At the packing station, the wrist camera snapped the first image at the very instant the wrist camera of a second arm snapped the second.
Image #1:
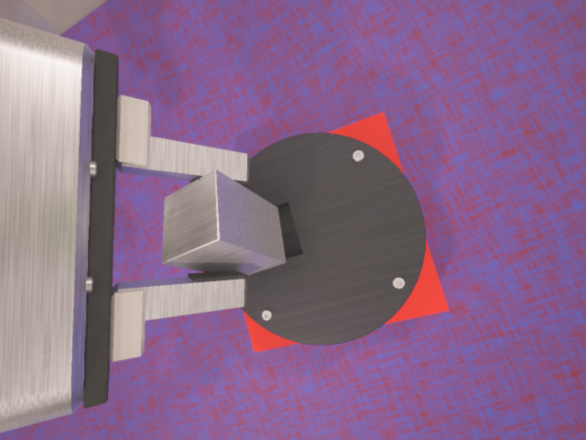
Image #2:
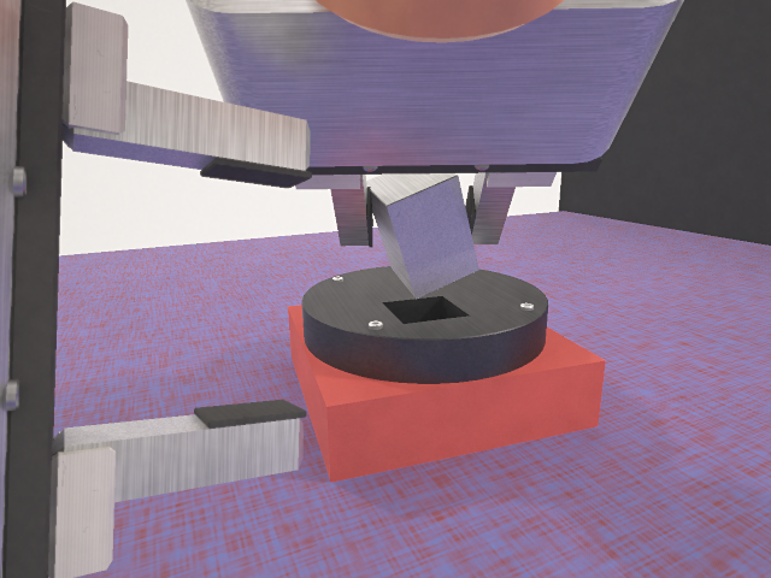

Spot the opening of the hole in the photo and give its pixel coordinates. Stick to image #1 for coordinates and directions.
(270, 235)
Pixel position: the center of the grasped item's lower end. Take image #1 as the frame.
(258, 243)
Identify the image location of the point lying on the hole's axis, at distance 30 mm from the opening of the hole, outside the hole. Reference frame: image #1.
(250, 236)
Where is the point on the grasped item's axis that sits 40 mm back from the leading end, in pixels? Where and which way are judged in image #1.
(192, 217)
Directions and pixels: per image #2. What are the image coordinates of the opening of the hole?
(424, 308)
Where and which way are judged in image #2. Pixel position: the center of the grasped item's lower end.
(433, 269)
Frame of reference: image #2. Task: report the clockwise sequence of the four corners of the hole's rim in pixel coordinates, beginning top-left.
(382, 302), (442, 295), (470, 315), (403, 324)
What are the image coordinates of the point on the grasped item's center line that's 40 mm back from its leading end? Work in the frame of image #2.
(409, 182)
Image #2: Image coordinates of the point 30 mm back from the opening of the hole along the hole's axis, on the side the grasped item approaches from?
(424, 239)
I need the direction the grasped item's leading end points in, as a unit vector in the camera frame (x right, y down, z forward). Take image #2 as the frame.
[0.27, 0.79, 0.56]
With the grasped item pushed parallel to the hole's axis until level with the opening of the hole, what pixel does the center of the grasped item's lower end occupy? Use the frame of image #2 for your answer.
(433, 309)
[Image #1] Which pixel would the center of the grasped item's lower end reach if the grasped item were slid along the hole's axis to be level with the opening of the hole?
(269, 241)
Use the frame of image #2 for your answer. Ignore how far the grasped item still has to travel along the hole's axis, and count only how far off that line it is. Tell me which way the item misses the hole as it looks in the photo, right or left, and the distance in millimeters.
Right, 3.7 millimeters
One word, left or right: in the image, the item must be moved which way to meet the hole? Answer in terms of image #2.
left
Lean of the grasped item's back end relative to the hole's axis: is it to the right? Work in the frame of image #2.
No
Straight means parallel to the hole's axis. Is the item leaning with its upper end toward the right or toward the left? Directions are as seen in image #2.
Its upper end is leaning toward the left.
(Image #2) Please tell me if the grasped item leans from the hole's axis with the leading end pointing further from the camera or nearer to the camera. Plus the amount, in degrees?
Further, 20°
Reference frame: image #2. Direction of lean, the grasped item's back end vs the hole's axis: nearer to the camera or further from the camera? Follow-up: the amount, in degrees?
Nearer, 20°
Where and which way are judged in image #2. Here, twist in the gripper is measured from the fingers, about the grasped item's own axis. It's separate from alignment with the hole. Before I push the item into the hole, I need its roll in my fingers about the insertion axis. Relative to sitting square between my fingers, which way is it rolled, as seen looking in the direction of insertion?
Counterclockwise
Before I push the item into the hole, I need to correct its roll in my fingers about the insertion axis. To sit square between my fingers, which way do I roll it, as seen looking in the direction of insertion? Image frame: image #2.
Clockwise
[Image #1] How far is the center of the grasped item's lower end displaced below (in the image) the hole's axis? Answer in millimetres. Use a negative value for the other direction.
3.6
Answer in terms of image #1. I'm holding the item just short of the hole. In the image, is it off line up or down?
down
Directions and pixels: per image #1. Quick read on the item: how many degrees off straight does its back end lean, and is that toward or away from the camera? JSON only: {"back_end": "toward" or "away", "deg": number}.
{"back_end": "away", "deg": 17}
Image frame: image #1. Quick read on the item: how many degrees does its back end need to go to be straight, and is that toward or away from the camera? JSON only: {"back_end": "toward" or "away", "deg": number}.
{"back_end": "toward", "deg": 17}
